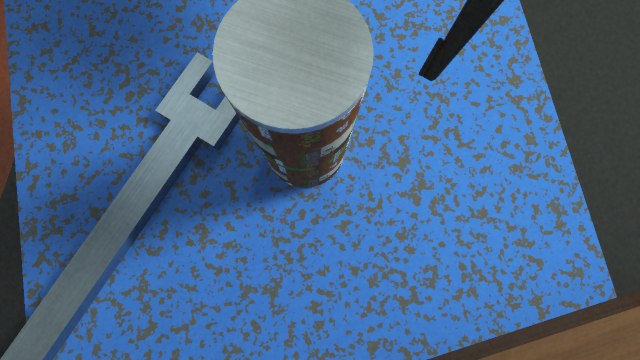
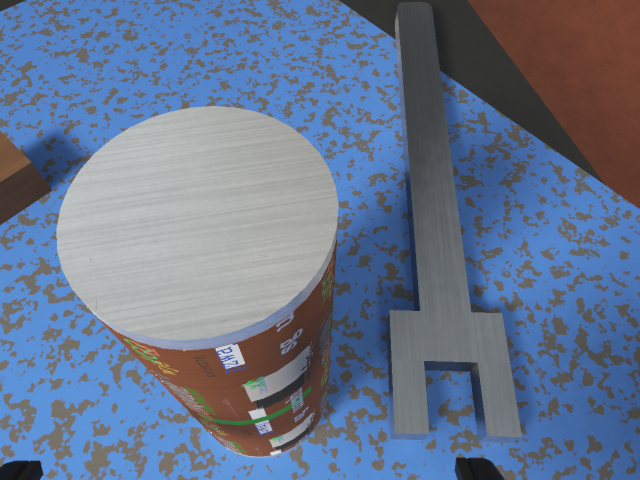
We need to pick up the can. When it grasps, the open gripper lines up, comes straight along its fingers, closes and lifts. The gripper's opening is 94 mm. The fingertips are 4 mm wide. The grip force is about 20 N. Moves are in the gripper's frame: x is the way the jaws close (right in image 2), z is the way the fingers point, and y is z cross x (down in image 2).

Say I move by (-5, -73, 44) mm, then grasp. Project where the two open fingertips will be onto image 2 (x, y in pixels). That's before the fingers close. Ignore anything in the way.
(56, 118) and (416, 116)

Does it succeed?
No.
